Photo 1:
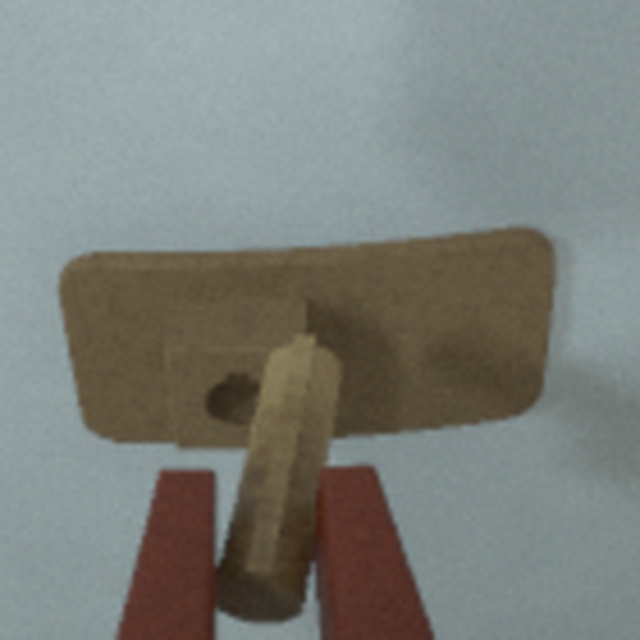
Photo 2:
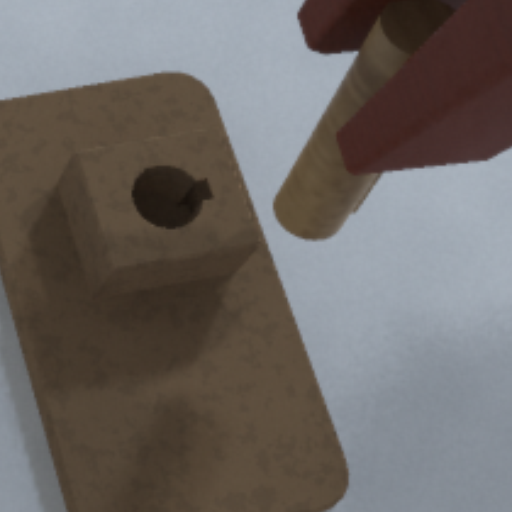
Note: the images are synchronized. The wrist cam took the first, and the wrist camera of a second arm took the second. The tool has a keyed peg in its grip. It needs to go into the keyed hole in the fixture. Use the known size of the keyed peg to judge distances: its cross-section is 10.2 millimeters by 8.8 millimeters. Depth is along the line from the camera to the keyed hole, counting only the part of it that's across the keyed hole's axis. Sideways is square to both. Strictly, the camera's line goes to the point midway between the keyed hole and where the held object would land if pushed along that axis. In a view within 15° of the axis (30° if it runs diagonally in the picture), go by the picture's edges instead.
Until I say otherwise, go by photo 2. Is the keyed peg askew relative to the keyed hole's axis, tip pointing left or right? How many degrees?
7.3° right

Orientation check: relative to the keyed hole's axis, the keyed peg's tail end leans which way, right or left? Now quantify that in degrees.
7.3° left

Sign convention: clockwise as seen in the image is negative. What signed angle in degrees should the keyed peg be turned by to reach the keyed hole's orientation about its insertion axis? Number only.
3.3

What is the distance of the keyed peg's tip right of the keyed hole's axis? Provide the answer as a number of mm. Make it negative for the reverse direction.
+15.0

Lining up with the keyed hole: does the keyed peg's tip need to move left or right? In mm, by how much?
15.0 mm left

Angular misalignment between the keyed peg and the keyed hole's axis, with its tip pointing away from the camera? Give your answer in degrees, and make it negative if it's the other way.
-5.1

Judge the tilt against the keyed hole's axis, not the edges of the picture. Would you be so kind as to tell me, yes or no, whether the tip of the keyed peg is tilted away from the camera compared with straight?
No

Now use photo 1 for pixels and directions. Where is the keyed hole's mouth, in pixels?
[240, 402]

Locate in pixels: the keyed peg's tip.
[304, 368]

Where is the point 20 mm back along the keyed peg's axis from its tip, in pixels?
[281, 487]

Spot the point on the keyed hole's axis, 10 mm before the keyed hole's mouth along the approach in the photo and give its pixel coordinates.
[239, 455]

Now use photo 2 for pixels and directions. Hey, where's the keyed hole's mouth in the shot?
[167, 196]

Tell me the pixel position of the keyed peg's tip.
[308, 211]

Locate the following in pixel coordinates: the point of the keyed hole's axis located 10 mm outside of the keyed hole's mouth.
[190, 164]

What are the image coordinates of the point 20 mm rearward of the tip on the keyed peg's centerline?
[366, 118]

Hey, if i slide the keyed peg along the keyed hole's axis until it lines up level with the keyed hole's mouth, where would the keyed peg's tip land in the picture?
[285, 234]

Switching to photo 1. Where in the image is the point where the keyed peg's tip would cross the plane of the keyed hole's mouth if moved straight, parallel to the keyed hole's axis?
[301, 328]

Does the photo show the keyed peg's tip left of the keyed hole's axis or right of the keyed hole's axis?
Right

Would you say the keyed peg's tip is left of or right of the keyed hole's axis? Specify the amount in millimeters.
8.0 mm right
